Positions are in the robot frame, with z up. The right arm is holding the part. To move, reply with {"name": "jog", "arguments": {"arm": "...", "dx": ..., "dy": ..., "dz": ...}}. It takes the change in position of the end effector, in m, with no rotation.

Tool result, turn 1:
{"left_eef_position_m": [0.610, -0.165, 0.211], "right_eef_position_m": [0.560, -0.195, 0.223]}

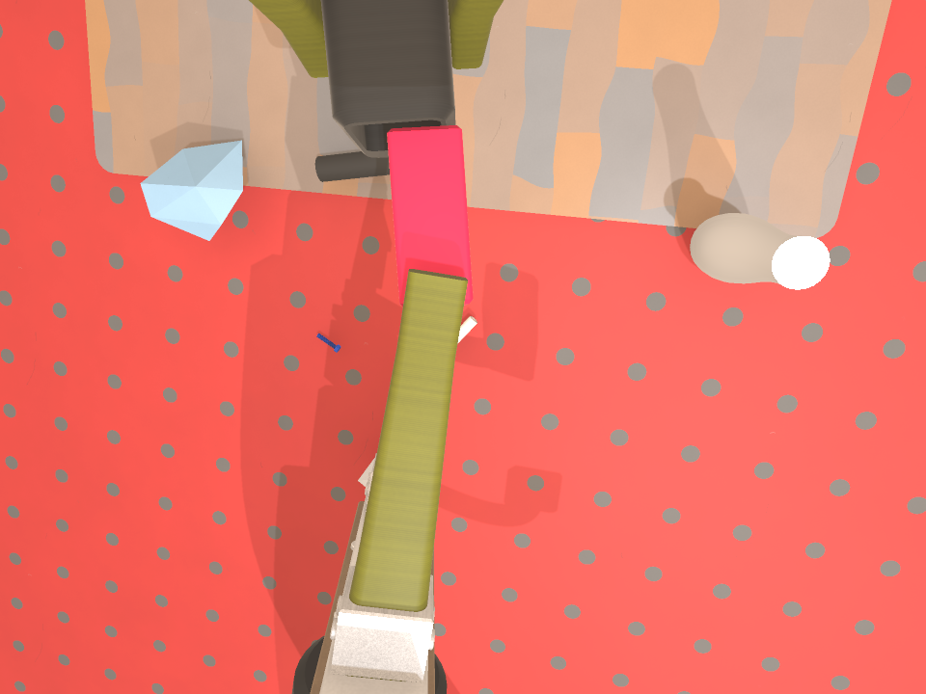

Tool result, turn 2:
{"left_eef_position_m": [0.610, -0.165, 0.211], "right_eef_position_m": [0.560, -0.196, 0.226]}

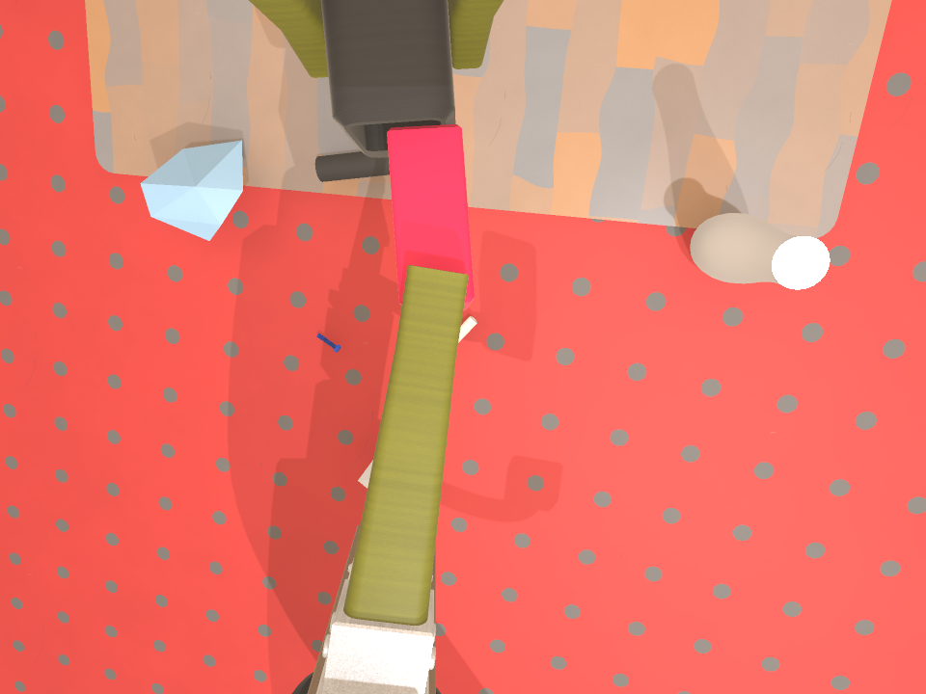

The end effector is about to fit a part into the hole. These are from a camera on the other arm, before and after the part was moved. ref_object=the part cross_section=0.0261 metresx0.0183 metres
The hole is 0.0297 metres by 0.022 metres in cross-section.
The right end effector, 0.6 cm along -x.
{"name": "jog", "arguments": {"arm": "right", "dx": -0.006, "dy": 0.000, "dz": 0.000}}
